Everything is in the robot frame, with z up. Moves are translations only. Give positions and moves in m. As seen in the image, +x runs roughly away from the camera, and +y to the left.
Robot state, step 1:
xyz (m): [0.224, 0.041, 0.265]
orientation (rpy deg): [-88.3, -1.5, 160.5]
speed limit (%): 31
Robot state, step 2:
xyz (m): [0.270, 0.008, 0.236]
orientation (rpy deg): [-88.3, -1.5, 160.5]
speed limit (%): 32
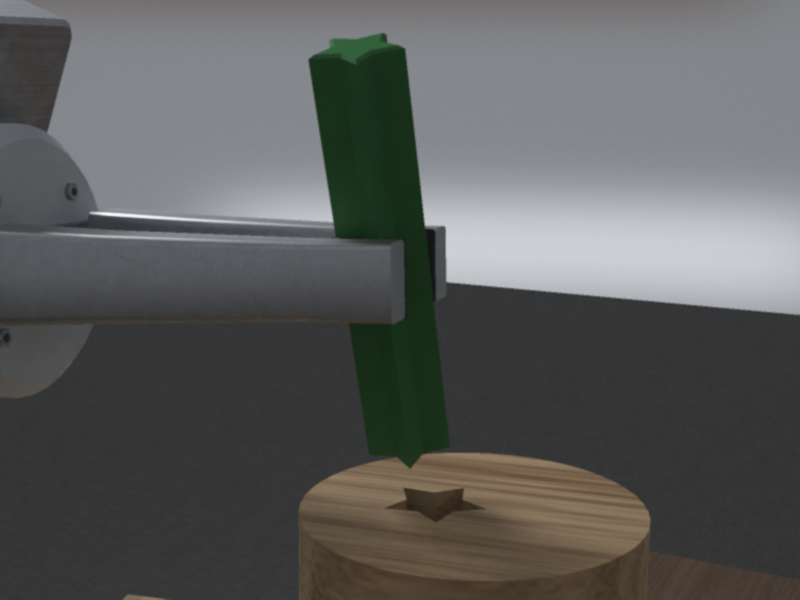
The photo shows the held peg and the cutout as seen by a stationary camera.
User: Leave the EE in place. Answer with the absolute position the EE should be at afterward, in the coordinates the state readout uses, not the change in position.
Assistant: [0.270, 0.008, 0.236]

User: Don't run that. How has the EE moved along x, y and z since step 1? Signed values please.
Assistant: [0.046, -0.033, -0.029]
